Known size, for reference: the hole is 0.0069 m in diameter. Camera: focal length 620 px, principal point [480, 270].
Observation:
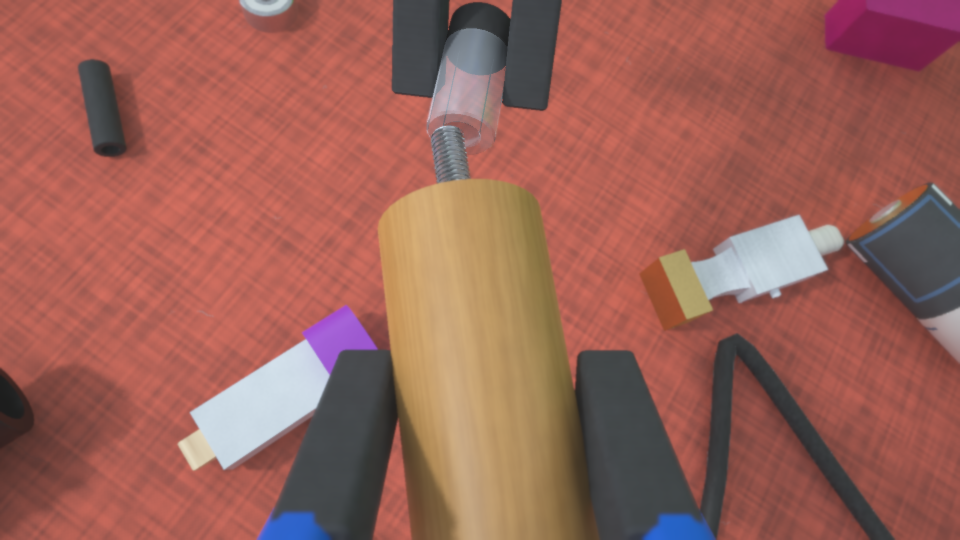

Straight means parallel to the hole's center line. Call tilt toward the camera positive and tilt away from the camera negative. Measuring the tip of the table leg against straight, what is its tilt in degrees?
-3.1°
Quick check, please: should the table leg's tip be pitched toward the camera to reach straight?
Yes
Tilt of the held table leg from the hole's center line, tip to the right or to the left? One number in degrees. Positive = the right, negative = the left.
-16.4
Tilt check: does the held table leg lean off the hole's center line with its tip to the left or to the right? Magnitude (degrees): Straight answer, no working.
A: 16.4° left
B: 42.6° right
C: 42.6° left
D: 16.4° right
A
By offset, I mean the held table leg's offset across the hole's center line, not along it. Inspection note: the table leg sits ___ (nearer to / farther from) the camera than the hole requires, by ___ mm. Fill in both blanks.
Nearer to, 0.7 mm
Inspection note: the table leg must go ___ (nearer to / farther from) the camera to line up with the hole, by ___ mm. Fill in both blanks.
Farther from, 0.7 mm
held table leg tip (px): [446, 135]
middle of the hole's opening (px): [460, 135]
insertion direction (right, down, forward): [0.15, -0.90, 0.41]
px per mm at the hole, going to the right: 5.6
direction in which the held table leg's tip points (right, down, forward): [-0.14, -0.90, 0.41]
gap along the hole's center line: 1.2 mm
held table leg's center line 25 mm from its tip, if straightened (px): [420, 262]
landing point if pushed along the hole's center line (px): [448, 129]
